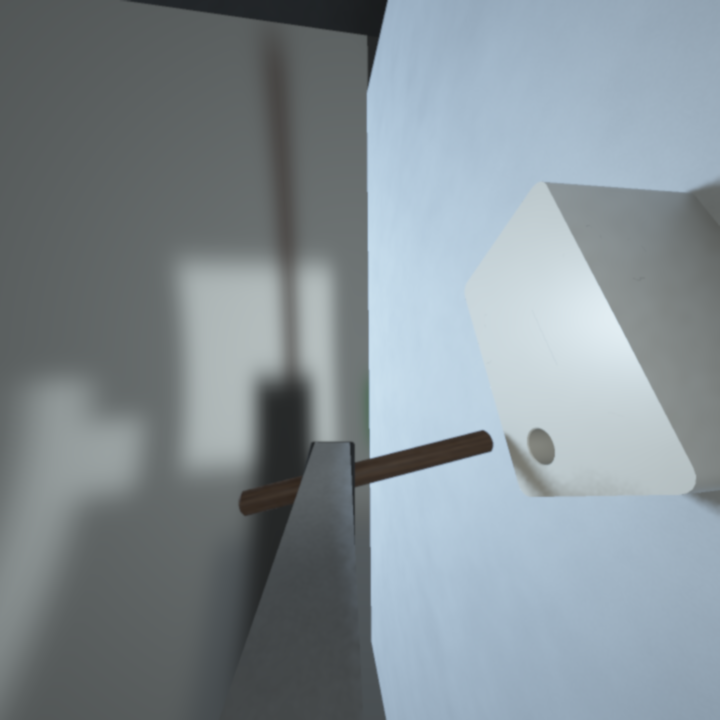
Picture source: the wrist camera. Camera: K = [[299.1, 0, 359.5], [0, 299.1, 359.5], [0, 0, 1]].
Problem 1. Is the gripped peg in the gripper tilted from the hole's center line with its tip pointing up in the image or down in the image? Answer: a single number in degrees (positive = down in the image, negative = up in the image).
-9
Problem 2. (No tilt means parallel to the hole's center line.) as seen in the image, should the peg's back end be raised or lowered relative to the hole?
it should be raised.
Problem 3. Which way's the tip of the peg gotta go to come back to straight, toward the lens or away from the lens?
Away
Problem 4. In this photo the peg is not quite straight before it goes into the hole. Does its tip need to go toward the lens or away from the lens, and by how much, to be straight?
Away from the lens, 7°
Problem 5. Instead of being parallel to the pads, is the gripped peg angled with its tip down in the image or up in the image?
Up
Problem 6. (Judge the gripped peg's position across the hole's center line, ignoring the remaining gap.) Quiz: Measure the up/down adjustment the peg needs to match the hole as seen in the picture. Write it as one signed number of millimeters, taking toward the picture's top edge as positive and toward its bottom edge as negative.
-2.6 mm
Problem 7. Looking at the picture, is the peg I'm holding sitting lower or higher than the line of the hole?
higher
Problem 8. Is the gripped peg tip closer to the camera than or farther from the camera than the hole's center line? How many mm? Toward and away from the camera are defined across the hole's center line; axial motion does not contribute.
16.4 mm farther
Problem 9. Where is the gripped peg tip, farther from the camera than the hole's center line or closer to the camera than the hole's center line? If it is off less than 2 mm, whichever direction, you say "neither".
Farther
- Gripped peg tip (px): [488, 440]
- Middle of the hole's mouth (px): [540, 446]
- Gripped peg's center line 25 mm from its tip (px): [408, 460]
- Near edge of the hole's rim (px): [553, 446]
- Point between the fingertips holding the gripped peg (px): [333, 474]
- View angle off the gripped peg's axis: 66 degrees
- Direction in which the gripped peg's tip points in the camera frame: [0.97, -0.22, 0.09]
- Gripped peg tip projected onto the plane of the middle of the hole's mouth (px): [499, 439]
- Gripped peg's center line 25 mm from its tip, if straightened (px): [407, 445]
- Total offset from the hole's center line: 16.6 mm
